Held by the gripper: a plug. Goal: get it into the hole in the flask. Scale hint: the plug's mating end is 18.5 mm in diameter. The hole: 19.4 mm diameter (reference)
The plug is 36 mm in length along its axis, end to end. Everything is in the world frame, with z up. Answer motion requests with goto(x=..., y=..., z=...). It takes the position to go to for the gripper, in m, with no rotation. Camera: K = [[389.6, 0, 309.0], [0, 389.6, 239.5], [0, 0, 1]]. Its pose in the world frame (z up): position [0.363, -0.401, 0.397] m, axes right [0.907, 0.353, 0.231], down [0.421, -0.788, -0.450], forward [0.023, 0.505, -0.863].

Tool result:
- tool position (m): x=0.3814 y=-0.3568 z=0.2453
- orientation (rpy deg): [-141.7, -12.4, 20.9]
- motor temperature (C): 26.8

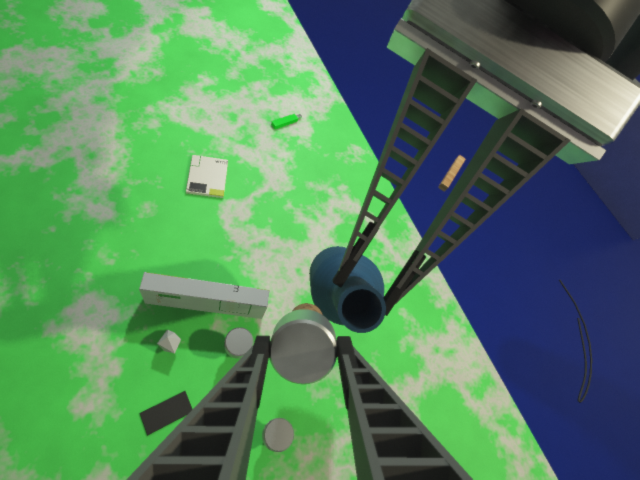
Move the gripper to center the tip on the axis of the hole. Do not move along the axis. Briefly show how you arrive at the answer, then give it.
Now at x=0.3814 y=-0.3568 z=0.2453
Move by x=0.0227 y=0.0122 z=0.0075
x: 0.3814 + 0.0227 = 0.4041
y: -0.3568 + 0.0122 = -0.3446
z: 0.2453 + 0.0075 = 0.2528
Answer: goto(x=0.4041, y=-0.3446, z=0.2528)

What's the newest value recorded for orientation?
[-141.7, -12.4, 20.9]
